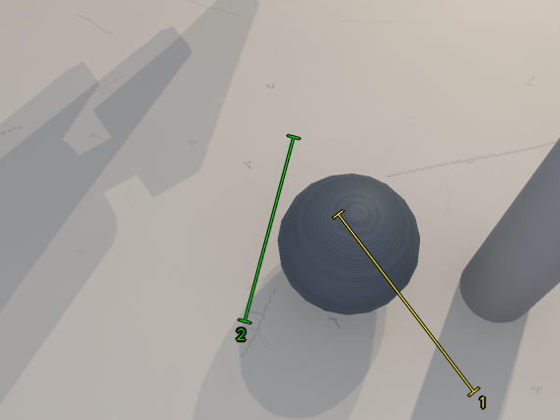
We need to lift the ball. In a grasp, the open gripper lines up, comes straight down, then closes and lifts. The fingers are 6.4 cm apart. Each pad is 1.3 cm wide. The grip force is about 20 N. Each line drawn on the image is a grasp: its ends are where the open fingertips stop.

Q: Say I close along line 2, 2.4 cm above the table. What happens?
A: It slips out as the fingers close.
